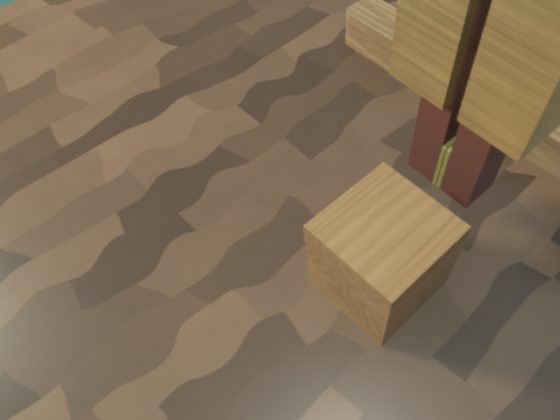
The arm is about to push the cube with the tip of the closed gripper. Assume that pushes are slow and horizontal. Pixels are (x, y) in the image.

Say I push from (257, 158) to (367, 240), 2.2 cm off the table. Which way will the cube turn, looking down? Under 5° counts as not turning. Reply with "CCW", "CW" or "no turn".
no turn
